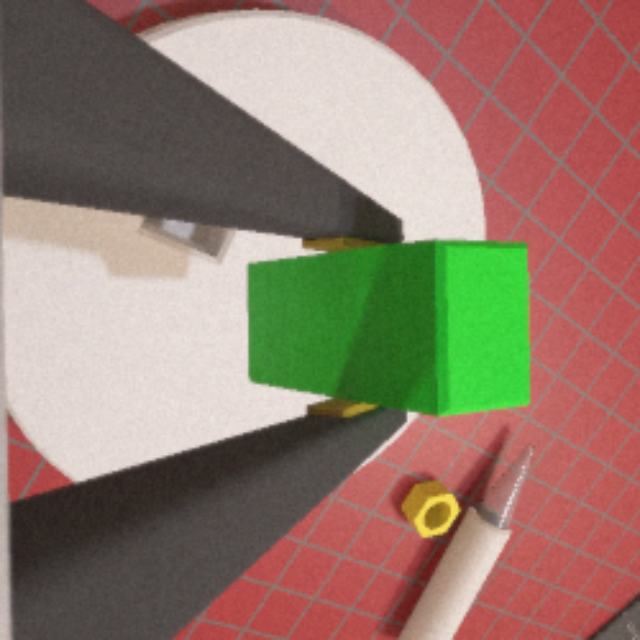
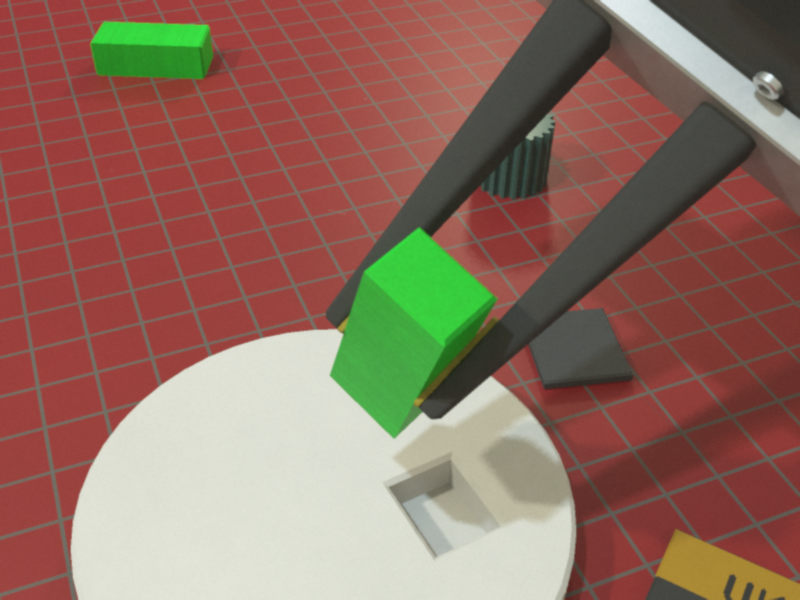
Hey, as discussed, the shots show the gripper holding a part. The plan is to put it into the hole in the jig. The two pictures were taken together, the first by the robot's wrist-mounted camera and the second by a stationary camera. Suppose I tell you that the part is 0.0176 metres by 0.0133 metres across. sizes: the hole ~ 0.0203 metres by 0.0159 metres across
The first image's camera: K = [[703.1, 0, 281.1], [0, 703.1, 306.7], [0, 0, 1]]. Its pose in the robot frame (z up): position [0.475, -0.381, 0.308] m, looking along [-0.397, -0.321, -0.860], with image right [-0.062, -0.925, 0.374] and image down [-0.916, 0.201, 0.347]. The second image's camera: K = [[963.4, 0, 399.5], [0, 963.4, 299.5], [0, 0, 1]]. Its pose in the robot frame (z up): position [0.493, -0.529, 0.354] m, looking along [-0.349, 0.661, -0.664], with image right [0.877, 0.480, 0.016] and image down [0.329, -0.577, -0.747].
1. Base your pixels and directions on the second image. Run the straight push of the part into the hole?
Not yet. Swing the part's rear end 11 deg left and 19 deg away from the camera, pivoting on its tip. Roll it 20 deg clockwise, as seen from its rear end. Move the part 13 mm right and 4 mm towards the camera. Then push it straight in.
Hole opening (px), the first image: (203, 194)
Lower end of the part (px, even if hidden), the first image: (283, 321)
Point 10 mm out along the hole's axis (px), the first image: (220, 207)
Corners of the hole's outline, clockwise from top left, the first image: (188, 124), (264, 162), (217, 259), (141, 228)
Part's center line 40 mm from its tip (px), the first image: (479, 325)
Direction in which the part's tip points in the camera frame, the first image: [-0.51, 0.01, 0.86]
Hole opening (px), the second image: (443, 503)
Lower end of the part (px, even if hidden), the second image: (384, 387)
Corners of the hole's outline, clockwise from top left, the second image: (388, 483), (451, 456), (501, 523), (436, 554)
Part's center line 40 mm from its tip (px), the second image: (430, 287)
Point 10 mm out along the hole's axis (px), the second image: (446, 473)
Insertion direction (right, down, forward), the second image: [-0.02, 0.75, 0.66]
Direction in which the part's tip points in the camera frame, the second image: [-0.20, 0.48, 0.86]
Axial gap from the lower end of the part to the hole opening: 31 mm
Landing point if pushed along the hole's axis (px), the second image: (383, 485)
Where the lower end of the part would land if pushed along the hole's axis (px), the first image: (222, 262)
